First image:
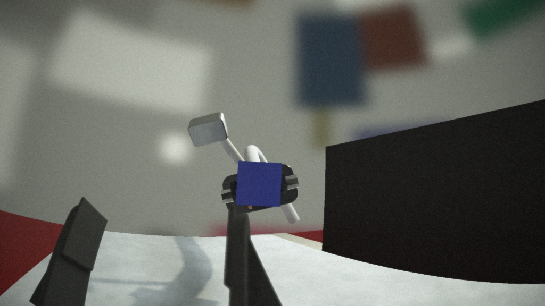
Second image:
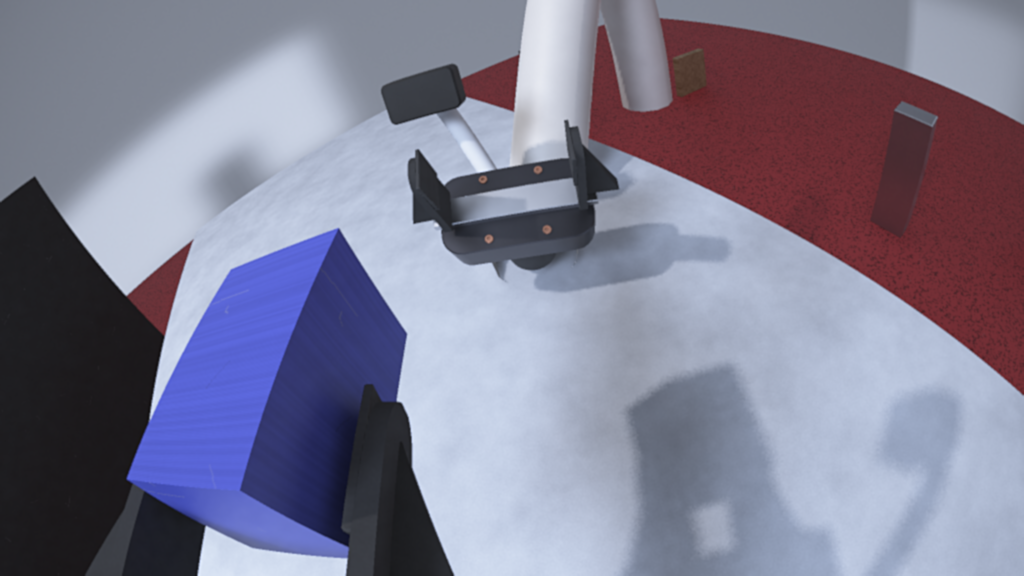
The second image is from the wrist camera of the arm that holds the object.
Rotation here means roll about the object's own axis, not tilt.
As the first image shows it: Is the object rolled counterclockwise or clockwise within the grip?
Clockwise
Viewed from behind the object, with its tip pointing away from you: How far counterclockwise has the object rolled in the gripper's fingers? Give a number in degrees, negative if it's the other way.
15
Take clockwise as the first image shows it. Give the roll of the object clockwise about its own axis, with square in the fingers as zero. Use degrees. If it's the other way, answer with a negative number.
15
